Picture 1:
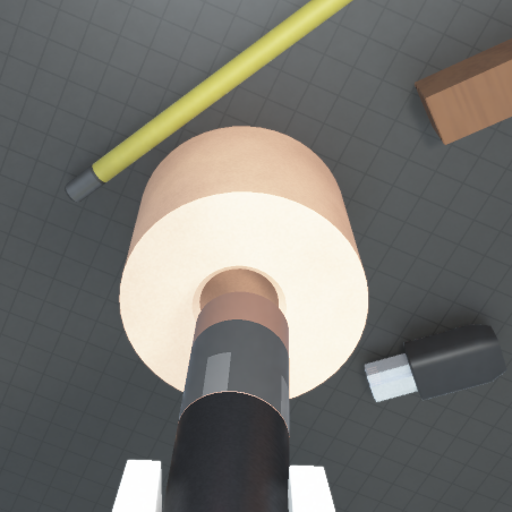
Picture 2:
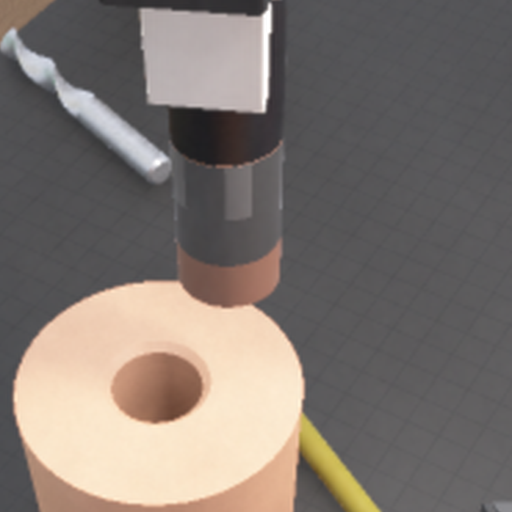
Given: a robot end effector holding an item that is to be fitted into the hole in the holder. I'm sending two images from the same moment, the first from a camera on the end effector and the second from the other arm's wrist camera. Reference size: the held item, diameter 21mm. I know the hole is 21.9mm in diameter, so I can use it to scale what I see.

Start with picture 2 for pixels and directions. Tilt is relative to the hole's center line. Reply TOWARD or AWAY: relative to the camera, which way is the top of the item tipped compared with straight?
AWAY
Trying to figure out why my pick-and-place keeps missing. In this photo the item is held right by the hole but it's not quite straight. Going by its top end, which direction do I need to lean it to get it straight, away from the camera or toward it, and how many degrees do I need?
Toward the camera, 3°
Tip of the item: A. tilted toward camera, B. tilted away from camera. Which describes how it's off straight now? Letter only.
A
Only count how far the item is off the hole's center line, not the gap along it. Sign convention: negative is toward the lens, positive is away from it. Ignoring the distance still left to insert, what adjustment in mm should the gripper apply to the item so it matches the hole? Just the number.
3.5
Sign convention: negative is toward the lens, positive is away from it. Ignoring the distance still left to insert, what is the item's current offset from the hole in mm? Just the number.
-3.5
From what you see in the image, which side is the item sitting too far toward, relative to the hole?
The right
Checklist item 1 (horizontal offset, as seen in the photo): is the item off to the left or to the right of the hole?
Right
